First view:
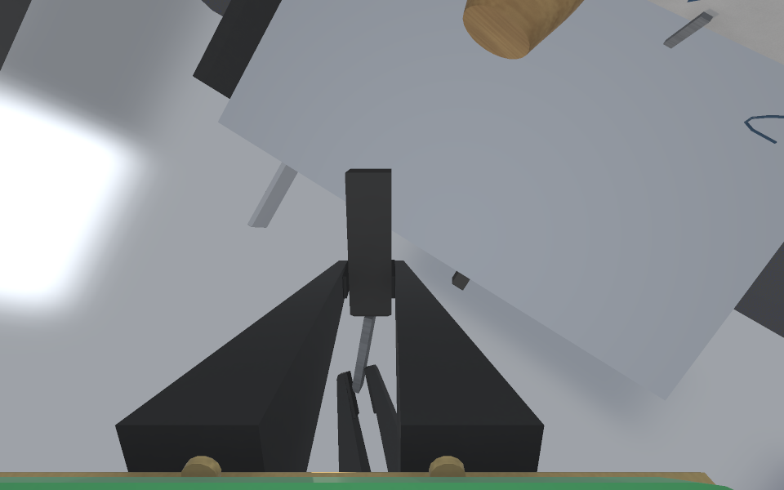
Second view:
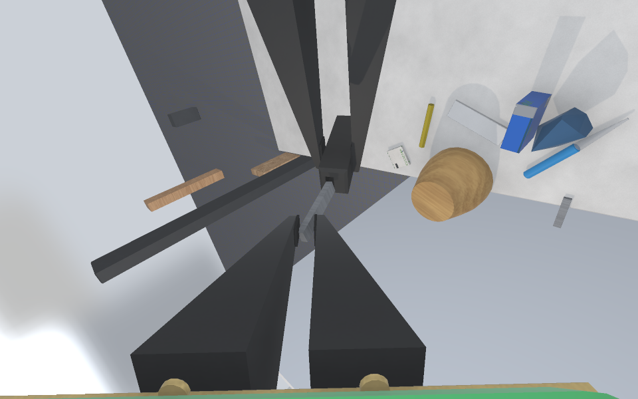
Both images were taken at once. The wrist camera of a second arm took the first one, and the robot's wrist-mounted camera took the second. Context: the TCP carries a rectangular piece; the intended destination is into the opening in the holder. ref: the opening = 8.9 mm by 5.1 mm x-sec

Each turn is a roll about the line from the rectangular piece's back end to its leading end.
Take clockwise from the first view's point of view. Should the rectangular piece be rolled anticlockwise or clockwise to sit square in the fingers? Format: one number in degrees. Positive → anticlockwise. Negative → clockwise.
17.3
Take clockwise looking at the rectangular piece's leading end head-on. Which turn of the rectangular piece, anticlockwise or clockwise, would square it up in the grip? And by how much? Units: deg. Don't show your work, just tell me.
17.3° anticlockwise
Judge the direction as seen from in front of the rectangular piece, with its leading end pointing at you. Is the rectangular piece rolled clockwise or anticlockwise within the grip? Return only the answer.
Clockwise
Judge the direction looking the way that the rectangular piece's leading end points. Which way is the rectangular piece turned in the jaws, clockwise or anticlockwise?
Anticlockwise
